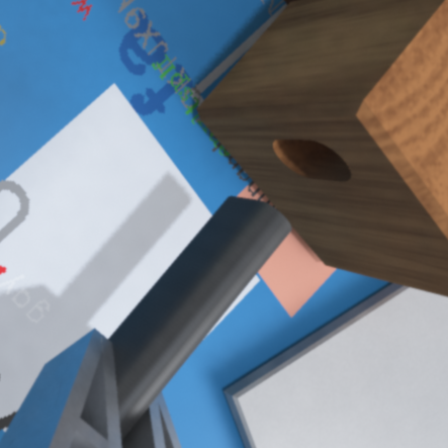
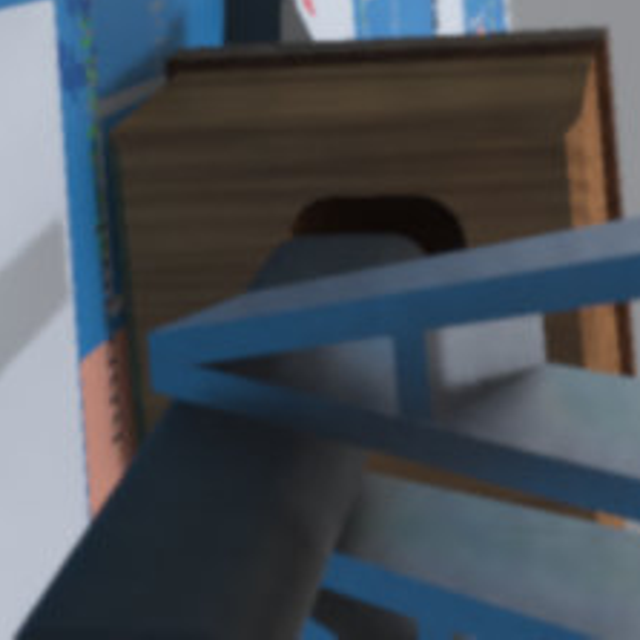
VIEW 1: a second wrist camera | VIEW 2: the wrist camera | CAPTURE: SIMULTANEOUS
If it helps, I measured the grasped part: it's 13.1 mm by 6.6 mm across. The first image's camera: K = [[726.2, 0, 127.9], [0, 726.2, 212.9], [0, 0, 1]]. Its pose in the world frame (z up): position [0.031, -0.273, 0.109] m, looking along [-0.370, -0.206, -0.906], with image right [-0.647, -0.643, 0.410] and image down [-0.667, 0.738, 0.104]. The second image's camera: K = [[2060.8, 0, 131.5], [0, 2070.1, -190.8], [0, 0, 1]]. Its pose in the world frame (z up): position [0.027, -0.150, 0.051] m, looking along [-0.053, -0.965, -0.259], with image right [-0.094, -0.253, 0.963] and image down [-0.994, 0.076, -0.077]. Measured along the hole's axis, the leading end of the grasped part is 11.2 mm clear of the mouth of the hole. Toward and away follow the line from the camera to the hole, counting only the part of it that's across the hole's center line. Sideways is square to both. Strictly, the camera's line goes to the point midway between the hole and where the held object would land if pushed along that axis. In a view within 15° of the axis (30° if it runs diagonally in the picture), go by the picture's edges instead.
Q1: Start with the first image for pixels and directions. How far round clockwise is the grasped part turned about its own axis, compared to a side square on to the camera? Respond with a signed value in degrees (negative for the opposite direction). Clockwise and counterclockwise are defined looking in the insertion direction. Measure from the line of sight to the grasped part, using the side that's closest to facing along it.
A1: +30
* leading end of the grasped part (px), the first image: (258, 213)
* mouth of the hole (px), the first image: (310, 160)
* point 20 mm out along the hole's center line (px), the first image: (224, 264)
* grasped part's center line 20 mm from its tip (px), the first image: (168, 321)
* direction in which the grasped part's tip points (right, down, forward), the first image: [0.65, -0.73, 0.21]
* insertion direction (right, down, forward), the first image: [0.64, -0.74, 0.21]
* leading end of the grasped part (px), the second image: (347, 277)
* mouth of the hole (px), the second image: (376, 245)
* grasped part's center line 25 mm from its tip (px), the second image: (290, 387)
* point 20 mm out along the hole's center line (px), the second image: (338, 322)
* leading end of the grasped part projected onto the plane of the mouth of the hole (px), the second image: (368, 237)
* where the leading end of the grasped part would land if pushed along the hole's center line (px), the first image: (305, 156)
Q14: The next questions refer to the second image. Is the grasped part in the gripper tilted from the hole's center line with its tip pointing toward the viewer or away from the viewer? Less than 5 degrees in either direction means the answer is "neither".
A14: neither
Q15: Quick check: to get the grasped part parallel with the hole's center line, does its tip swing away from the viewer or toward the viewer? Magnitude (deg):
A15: 0 degrees
